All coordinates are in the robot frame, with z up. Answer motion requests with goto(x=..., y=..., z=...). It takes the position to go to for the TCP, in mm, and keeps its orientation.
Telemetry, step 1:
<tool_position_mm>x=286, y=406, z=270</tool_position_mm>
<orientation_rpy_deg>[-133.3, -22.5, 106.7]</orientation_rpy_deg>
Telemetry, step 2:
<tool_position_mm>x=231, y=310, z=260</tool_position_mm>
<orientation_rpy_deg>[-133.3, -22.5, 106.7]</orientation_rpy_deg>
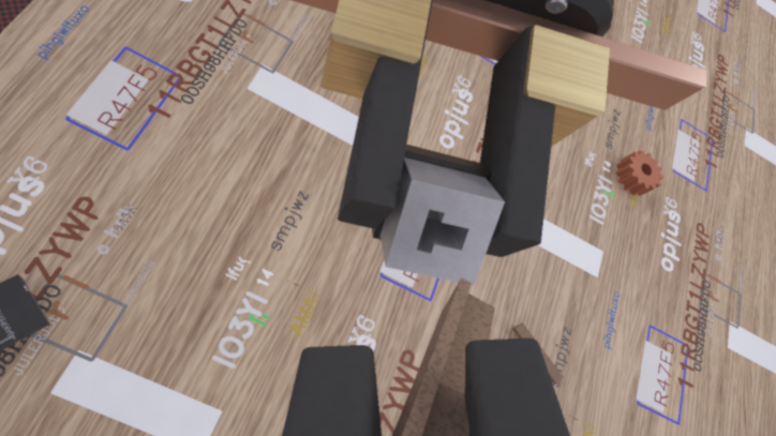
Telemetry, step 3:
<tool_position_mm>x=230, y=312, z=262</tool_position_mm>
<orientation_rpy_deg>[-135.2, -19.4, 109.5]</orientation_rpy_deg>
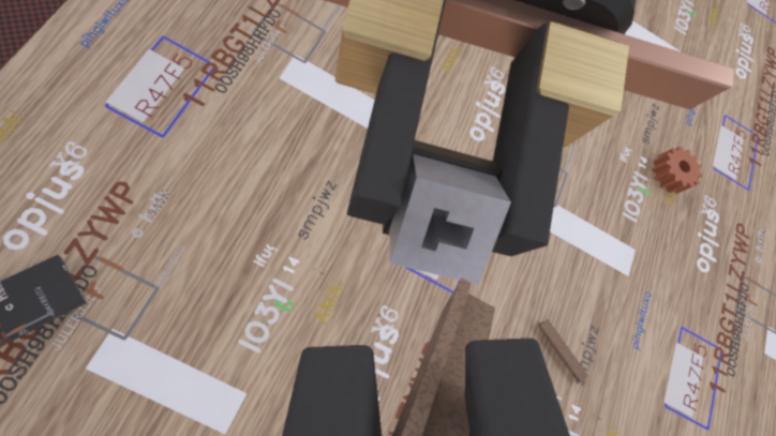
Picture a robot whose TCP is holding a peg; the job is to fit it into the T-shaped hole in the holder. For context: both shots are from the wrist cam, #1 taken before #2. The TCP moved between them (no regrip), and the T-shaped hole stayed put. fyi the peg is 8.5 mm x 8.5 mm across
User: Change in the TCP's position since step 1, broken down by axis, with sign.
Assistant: x=-56, y=-94, z=-8
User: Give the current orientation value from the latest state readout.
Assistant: [-135.2, -19.4, 109.5]
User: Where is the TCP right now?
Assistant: x=230, y=312, z=262
